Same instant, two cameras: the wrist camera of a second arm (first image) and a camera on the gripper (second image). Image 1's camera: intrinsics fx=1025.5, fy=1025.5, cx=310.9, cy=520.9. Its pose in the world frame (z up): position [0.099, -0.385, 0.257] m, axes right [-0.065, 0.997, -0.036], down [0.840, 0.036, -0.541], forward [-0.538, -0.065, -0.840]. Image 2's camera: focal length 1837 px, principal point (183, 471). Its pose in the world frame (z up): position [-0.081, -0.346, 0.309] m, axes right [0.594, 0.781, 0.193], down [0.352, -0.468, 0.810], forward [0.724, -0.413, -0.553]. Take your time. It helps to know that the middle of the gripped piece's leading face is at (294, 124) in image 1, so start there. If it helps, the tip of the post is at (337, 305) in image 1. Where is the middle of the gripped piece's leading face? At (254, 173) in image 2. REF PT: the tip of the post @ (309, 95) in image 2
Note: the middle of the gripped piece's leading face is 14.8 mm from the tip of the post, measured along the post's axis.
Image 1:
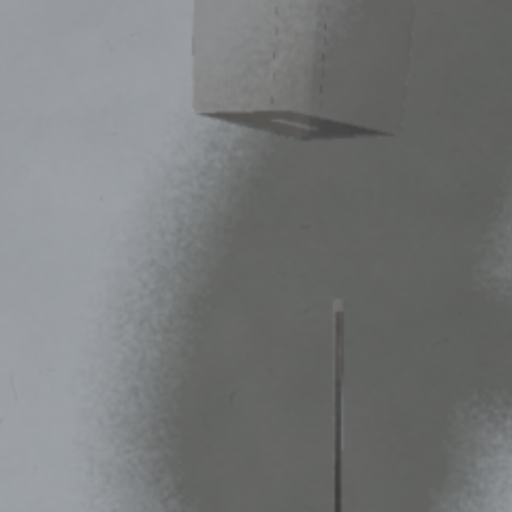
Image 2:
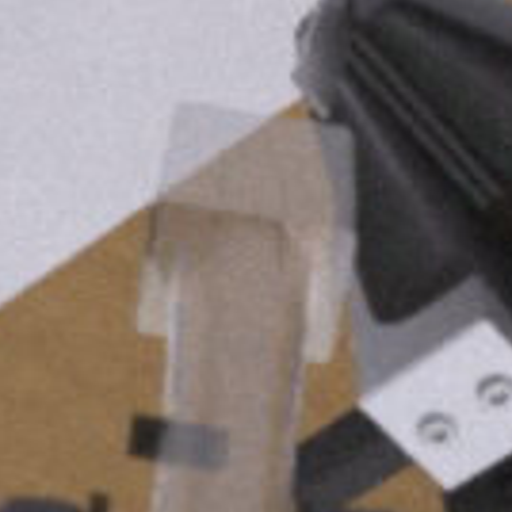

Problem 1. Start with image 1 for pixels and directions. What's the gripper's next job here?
Swing the gripped piece's back end 4° left and 4° farther from the camera, pivoting on its leading end. Turn it 41° clockwise, as seen from its back end. Move the gripped piece 4 mm right. Then push it straight on.
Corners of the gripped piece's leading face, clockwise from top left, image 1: (188, 112), (290, 110), (406, 136), (300, 141)
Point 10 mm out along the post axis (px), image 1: (338, 185)
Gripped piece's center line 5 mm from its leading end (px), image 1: (298, 57)
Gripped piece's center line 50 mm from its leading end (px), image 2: (225, 469)
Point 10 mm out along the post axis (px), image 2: (296, 132)
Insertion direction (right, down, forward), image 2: [0.17, -0.50, 0.85]
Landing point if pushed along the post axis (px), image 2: (275, 115)
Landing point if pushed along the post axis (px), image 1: (297, 304)
